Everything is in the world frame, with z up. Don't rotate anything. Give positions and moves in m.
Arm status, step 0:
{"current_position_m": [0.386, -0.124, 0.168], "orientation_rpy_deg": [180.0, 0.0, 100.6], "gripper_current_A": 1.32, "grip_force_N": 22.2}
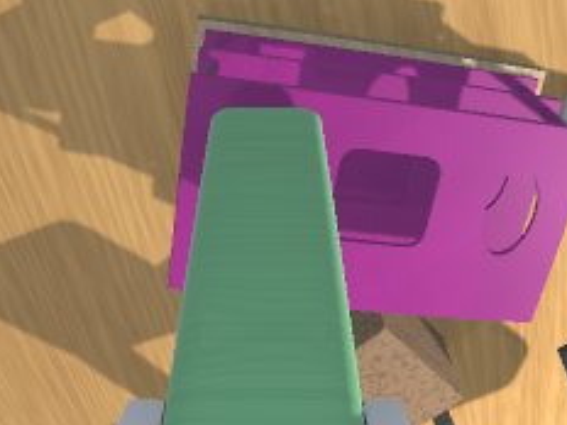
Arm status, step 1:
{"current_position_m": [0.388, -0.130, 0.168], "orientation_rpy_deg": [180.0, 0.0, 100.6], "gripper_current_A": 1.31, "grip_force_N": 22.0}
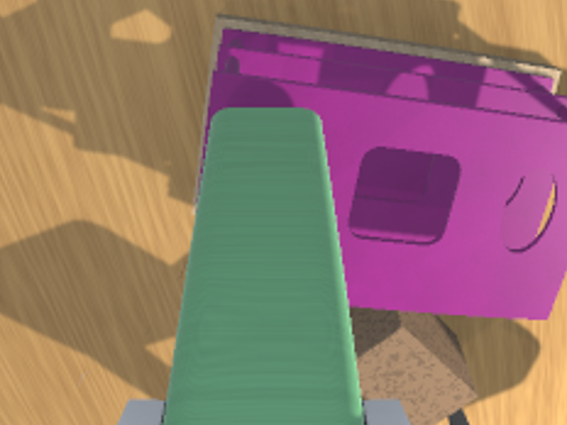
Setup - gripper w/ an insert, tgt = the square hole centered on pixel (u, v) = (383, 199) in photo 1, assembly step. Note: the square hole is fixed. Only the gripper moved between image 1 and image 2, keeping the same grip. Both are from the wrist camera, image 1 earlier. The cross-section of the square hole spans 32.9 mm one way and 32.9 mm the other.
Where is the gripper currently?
[0.388, -0.130, 0.168]
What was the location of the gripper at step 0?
[0.386, -0.124, 0.168]
